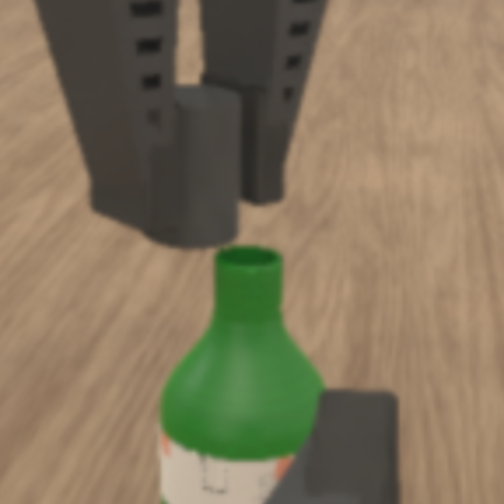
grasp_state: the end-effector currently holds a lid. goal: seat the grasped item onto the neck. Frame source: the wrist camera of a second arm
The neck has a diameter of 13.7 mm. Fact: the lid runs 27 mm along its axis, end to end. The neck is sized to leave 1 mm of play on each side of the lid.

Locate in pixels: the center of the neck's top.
(248, 256)

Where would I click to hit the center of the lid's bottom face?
(190, 233)

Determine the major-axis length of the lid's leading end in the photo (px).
97 px

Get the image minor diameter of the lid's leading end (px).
32 px

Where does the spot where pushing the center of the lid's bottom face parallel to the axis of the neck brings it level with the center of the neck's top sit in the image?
(190, 239)

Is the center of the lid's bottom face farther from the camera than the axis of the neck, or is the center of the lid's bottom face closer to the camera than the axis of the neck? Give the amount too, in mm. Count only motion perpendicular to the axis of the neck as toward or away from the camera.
Farther, 8.8 mm

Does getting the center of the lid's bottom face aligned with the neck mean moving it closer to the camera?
Yes

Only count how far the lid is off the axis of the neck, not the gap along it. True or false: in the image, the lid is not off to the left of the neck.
False
